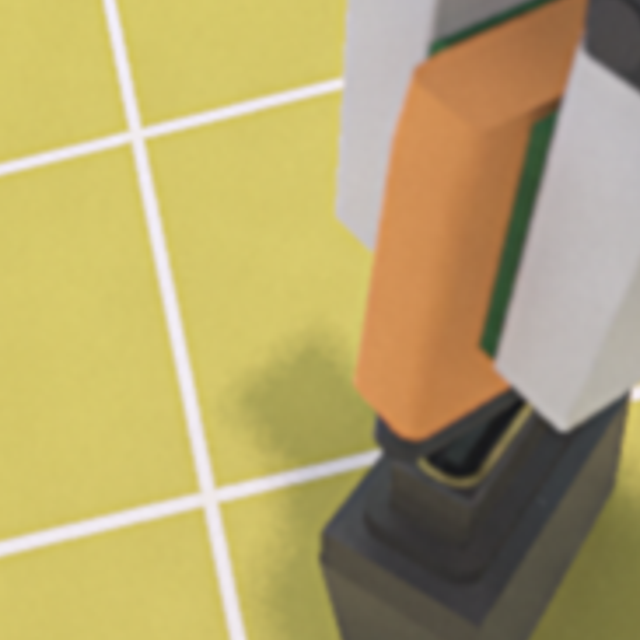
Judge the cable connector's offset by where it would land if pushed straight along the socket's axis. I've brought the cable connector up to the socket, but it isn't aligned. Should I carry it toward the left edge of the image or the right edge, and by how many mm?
The right edge, 2 mm

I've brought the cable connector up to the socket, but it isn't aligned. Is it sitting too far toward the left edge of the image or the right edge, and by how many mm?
The left edge, 2 mm

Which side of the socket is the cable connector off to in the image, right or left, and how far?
Left, 2 mm

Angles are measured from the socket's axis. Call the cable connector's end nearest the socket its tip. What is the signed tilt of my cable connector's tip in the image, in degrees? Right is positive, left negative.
-2°

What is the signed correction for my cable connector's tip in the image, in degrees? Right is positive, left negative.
2°

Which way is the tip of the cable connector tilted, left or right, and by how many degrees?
Left, 2 degrees

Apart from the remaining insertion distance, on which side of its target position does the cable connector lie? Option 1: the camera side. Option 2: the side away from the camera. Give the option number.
1

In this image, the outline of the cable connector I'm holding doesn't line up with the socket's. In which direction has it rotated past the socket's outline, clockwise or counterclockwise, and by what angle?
Clockwise, 19°.

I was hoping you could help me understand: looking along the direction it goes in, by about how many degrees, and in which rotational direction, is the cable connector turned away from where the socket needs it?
19° clockwise
